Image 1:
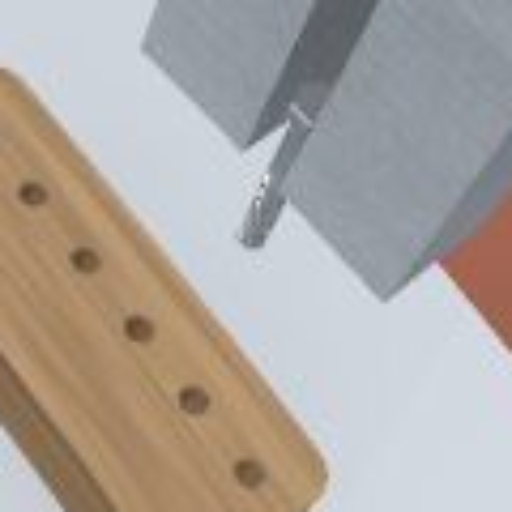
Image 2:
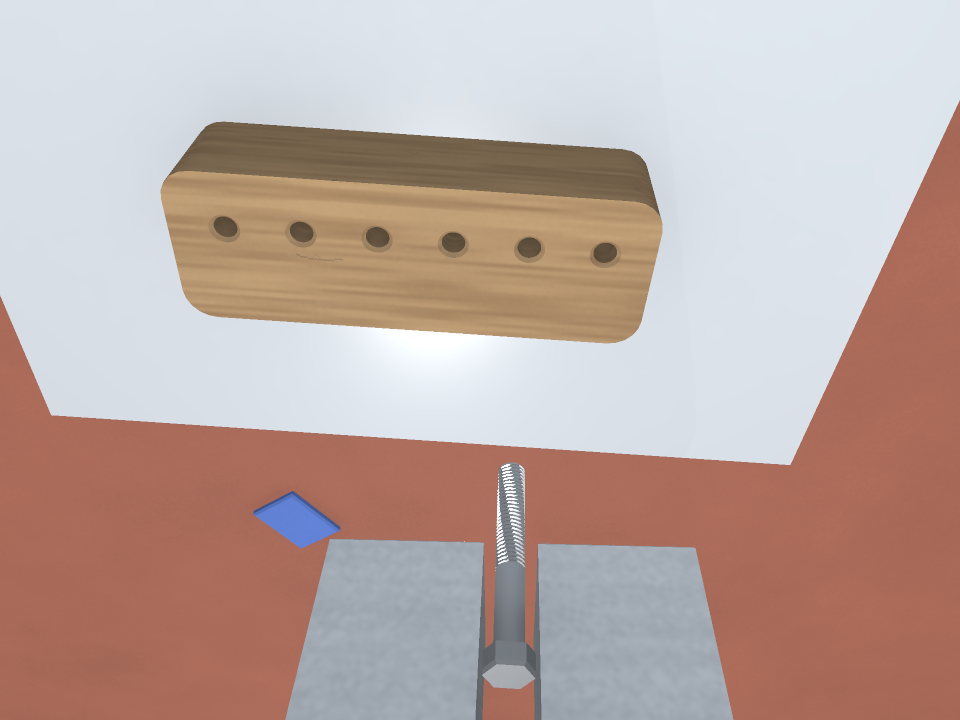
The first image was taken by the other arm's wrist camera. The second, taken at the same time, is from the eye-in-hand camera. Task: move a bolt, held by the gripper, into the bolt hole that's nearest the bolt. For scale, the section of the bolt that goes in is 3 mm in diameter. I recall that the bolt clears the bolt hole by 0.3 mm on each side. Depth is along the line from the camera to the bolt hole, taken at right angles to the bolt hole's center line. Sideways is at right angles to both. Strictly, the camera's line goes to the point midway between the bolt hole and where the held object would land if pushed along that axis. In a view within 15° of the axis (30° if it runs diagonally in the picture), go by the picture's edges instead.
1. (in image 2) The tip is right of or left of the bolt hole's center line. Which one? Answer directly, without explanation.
Left

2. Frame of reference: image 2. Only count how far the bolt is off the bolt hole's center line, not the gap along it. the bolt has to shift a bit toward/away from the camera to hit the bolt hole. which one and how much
toward, 3.1 mm

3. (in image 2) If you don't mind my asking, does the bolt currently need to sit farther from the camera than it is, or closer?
closer
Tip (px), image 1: [250, 237]
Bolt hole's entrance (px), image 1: [195, 398]
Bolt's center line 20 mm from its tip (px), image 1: [306, 128]
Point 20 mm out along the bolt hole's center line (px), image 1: [236, 327]
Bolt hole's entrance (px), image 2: [529, 249]
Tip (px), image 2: [511, 470]
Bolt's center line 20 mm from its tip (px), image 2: [509, 635]
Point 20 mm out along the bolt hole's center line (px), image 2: [530, 333]
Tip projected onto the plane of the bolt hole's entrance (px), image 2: [514, 267]
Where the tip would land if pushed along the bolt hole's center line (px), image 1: [165, 399]
